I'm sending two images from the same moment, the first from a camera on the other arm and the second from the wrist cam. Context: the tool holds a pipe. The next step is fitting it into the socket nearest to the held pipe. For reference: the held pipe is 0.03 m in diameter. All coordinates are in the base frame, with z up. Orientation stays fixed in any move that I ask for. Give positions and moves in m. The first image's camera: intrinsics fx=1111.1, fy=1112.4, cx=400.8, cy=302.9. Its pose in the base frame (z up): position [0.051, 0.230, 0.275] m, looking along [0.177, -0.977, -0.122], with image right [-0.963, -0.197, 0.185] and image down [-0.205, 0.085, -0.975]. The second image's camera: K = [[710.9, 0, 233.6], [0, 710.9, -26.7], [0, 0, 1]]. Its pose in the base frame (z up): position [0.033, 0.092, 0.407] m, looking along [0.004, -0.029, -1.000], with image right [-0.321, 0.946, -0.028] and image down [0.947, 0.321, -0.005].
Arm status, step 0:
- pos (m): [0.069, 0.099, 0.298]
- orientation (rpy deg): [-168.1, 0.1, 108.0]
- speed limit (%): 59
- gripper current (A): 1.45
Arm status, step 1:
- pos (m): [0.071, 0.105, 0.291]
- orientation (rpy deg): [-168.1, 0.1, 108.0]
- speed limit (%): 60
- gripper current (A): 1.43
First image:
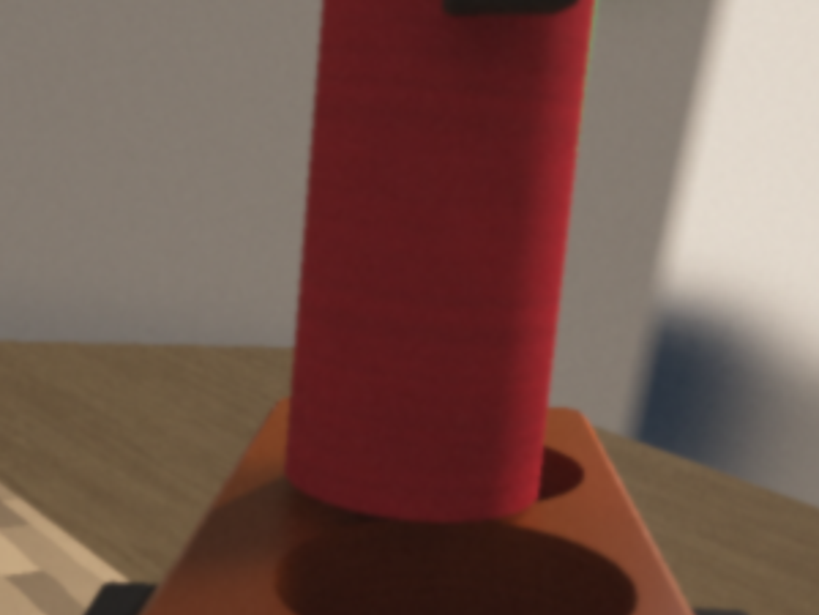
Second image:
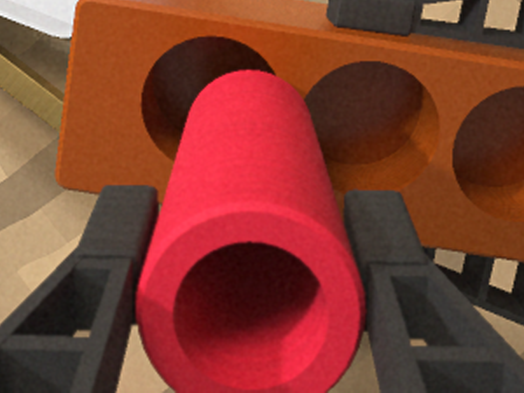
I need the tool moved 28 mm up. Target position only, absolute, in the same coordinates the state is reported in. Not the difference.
[0.071, 0.105, 0.319]

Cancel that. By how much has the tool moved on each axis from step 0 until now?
[0.002, 0.006, -0.007]

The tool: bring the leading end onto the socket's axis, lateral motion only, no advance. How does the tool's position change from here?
[-0.003, -0.010, 0.001]
